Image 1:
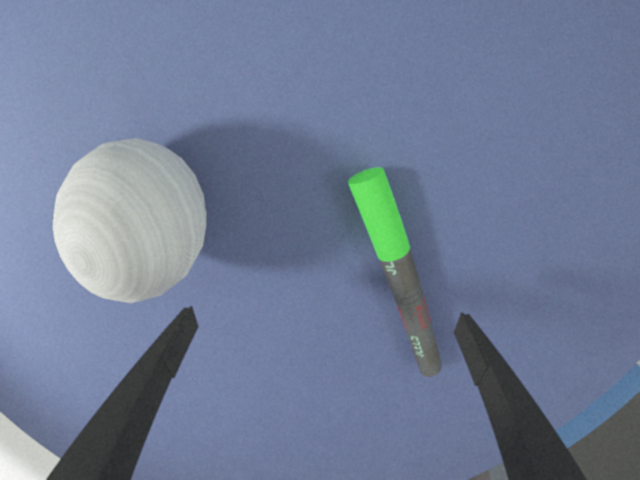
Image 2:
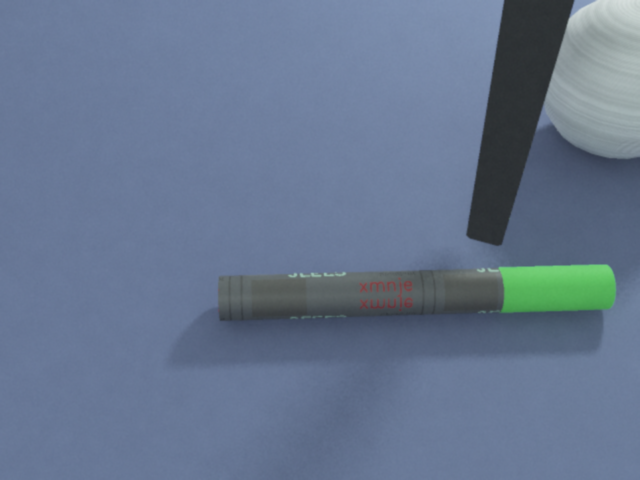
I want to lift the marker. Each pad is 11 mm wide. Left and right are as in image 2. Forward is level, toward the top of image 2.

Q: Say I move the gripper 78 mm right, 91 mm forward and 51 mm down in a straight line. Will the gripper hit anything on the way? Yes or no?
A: Yes
